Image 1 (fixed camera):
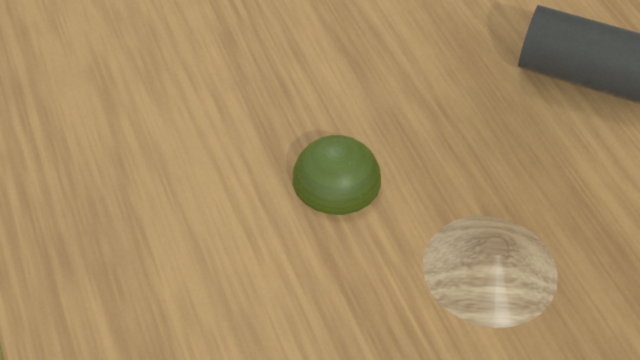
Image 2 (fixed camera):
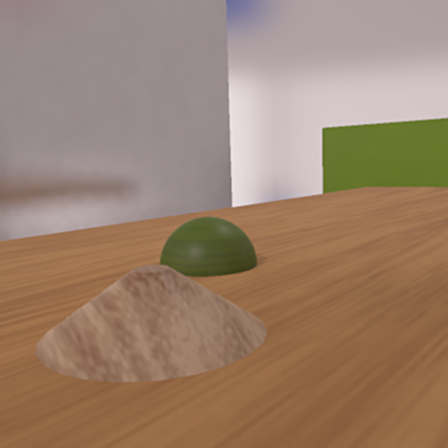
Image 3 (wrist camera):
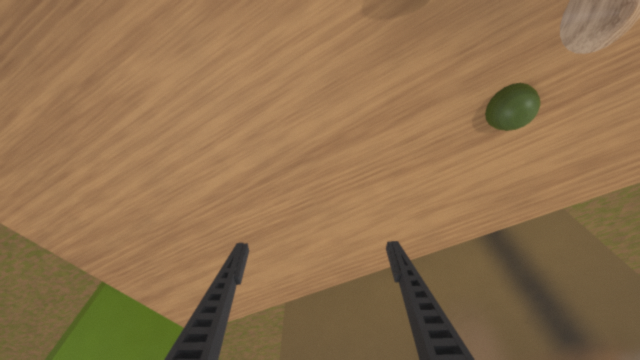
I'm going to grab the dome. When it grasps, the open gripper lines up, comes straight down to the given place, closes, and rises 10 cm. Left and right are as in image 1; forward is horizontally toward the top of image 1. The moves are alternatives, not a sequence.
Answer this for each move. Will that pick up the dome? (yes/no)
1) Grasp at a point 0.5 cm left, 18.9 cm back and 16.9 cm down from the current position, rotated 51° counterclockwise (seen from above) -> no
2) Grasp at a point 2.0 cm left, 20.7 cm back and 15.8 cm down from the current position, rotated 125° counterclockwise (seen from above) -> no
